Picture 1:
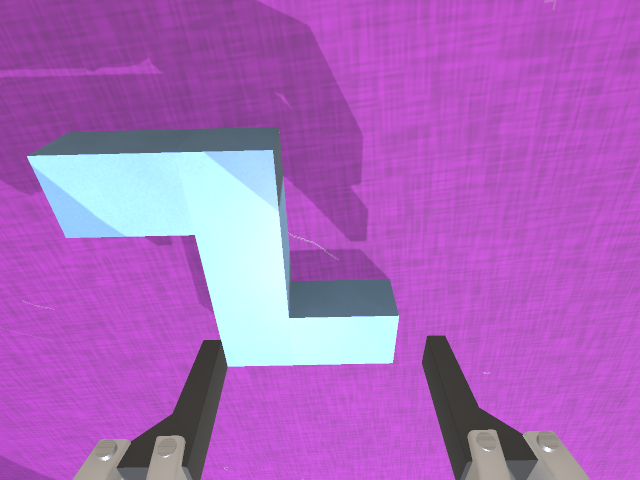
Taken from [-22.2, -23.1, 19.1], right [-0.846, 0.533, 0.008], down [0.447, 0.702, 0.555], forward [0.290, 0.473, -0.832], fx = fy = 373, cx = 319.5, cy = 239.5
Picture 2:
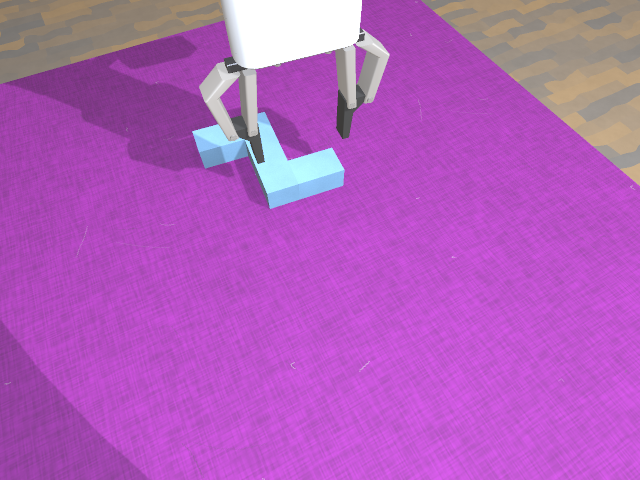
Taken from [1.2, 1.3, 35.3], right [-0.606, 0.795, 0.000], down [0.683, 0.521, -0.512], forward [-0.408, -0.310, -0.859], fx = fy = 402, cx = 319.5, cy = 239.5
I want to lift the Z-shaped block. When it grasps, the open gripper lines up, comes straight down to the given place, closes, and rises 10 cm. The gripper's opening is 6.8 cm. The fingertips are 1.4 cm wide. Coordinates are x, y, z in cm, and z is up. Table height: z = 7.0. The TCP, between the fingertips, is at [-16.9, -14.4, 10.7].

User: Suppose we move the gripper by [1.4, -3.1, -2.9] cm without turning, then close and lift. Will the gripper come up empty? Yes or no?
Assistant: No

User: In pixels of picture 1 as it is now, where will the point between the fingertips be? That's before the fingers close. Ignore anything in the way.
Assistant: [248, 257]

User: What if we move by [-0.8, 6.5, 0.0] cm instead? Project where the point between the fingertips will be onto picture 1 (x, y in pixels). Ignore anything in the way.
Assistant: [423, 432]

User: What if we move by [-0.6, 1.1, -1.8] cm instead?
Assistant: [350, 325]

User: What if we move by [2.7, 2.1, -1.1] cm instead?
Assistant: [296, 382]

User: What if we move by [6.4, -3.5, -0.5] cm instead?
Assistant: [119, 350]

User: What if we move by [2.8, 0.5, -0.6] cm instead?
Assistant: [269, 372]
